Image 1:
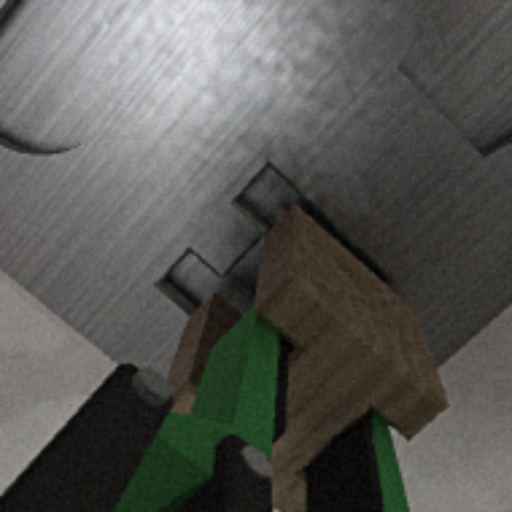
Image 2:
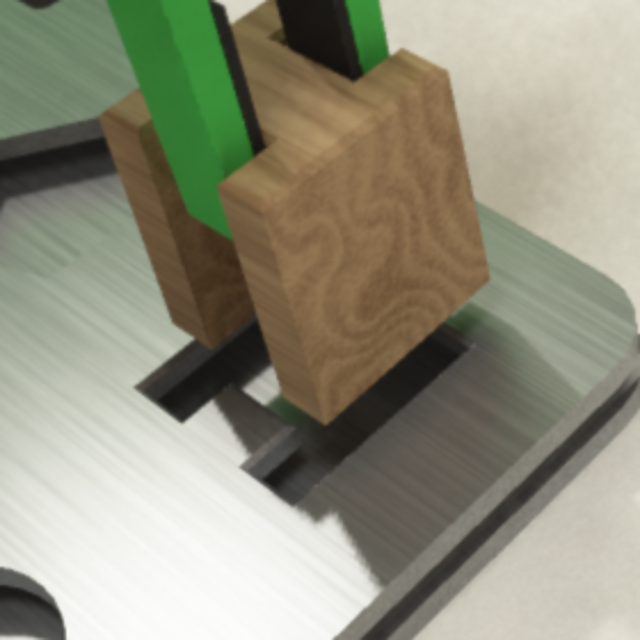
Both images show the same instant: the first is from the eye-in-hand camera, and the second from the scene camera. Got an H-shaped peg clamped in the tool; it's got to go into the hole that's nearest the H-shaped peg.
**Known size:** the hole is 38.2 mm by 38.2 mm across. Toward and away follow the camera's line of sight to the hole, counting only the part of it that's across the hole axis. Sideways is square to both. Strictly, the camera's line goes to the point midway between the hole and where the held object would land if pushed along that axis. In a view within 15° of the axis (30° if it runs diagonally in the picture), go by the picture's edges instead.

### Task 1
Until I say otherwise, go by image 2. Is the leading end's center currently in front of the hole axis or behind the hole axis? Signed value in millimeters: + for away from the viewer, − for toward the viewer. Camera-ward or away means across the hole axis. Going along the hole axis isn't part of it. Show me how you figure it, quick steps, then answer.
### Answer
Image 2: leading end at [333, 306], hole at [305, 365]
Image 1: leading end at [300, 314], hole at [273, 283]
Let g be the gap along the axis, d the offset away from image 2's camera, and s the offset to the right in image 2
s ≈ 7.1 mm
In image 2 it looks 7.5 mm out along the axis: 0.69 g + 0.73 d - 0.01 s = 7.5
In image 1 it looks 7.1 mm across the axis (right is positive): 0.9 d + 0.43 s = 7.1
Solving: g = 6.2 mm, d = 4.5 mm
Answer: 4.5
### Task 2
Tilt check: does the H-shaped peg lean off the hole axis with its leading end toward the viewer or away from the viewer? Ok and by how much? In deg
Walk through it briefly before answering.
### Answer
If it were straight, the H-shaped peg would be seen about 45° from end-on
It's seen about 45° from end-on
Its back end leans 45 - 45 = 0°
Answer: 0 degrees
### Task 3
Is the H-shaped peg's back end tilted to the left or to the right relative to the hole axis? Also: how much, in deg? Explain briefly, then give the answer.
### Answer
Leading end at [333, 306]
30 mm back along its center line: [296, 173]
If it were straight, that would be at [294, 175]
The difference has a component of 2.8 px to the right
At about 6.62 px/mm, that's 2.8 / 6.62 = 0.4 mm
Its back end leans asin(0.4 / 30) = 1° that way, so its leading end points to the left
Answer: Right, 1 degree
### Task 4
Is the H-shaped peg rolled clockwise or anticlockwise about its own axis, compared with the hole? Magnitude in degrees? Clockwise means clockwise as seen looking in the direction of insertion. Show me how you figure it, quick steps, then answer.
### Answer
Across its leading end, its midline runs from [253, 373] to [408, 244]
Matched to the hole, that would run from [252, 372] to [409, 245]
So it's rolled about 1° anticlockwise
Answer: Anticlockwise, 1 degree
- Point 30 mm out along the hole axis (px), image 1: [266, 331]
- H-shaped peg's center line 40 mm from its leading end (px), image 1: [300, 394]
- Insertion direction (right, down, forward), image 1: [0.04, -0.40, 0.92]
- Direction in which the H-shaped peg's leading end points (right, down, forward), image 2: [0.07, 0.79, 0.61]
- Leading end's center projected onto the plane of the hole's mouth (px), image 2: [341, 332]
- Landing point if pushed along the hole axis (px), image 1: [300, 304]
